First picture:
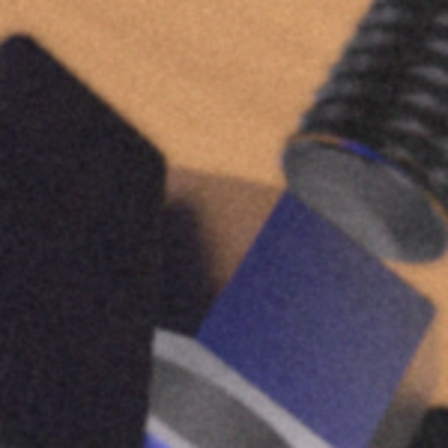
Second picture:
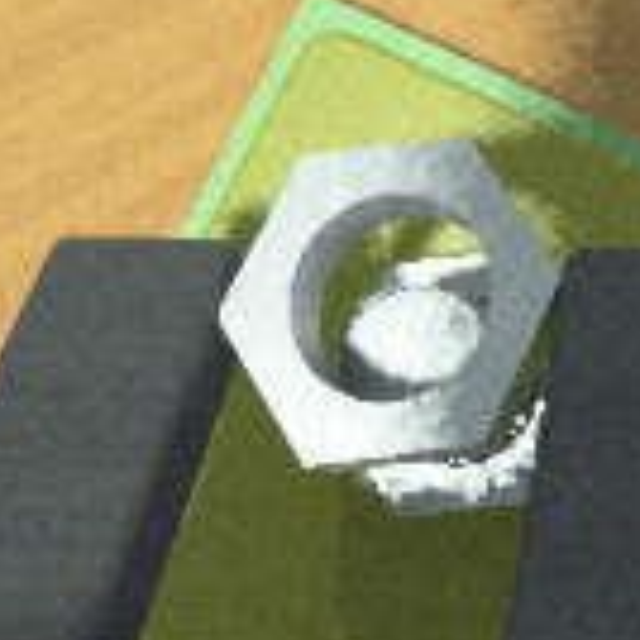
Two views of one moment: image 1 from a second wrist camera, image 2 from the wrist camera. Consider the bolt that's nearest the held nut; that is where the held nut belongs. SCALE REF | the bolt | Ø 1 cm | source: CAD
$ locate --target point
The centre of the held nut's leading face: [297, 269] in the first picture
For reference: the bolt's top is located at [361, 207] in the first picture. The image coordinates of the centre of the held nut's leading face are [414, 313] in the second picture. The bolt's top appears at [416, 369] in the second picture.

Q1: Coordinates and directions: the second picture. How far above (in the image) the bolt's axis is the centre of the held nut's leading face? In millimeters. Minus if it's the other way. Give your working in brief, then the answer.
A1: Leading end at [414, 313], bolt at [416, 369]
Gap along the axis ≈ 3.5 mm
Pushed straight on, it lands at [423, 317]
Its miss has a component of 51.6 px up in the image
Scale that way ≈ 18.04 px/mm
Offset = 51.6 / 18.04 = 2.9 mm
=> 2.9

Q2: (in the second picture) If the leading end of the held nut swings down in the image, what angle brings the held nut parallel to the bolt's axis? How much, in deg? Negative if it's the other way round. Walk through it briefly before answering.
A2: Leading end at [414, 313]
10 mm back along its center line: [385, 292]
If it were straight, that would be at [385, 302]
The difference has a component of 9.7 px up in the image
At about 19.8 px/mm, that's 9.7 / 19.8 = 0.5 mm
Its tail end leans asin(0.5 / 10) = 3° that way, so its leading end points down in the image
=> -3
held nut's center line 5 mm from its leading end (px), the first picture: [246, 356]
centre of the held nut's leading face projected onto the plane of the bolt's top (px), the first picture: [329, 213]

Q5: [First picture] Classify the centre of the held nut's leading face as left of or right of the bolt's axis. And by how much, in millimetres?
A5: 1.2 mm left
